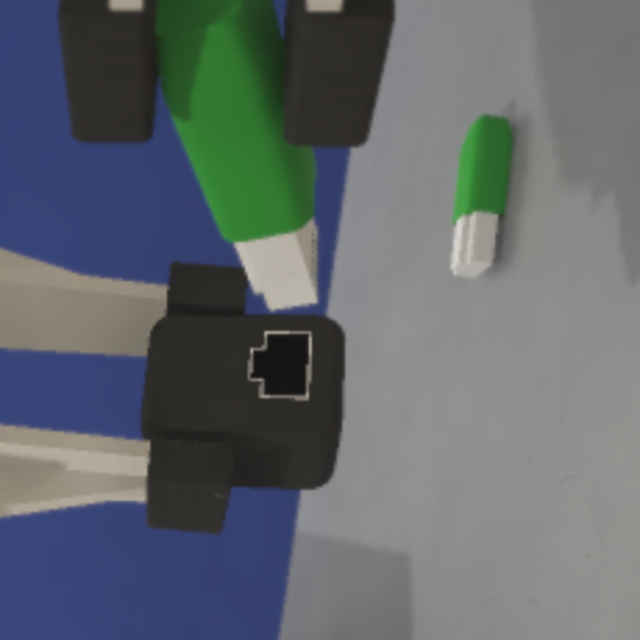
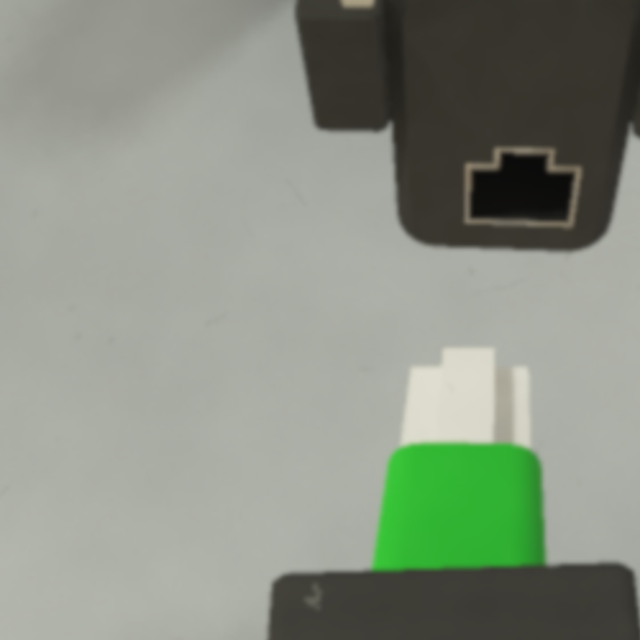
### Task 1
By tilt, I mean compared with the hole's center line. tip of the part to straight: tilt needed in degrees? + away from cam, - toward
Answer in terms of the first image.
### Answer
+2°

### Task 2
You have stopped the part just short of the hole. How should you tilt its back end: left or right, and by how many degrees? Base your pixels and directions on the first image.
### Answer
Right, 15°

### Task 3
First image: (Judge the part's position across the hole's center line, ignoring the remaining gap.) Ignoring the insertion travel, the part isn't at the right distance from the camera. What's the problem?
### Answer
It's too close to the camera.

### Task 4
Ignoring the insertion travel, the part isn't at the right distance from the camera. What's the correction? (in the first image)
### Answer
Move it farther from the camera.

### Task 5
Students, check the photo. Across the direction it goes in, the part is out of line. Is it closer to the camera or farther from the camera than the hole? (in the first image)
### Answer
Closer
